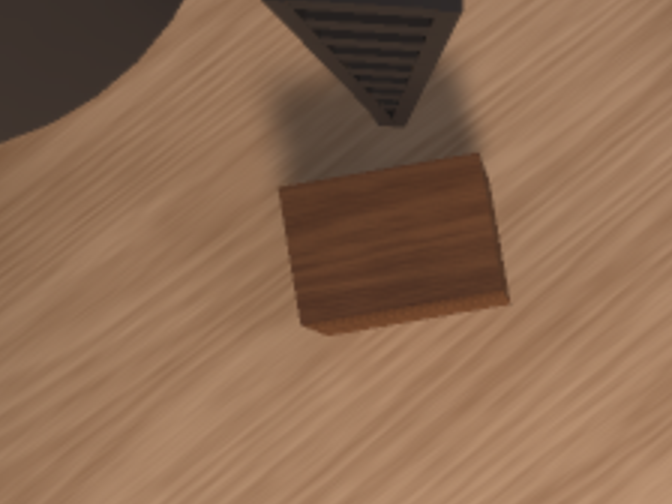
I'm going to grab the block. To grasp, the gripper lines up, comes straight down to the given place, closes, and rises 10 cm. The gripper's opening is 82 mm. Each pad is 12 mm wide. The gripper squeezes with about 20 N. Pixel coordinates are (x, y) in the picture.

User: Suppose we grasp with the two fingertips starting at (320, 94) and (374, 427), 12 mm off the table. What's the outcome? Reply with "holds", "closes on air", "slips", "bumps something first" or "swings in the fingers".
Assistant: holds
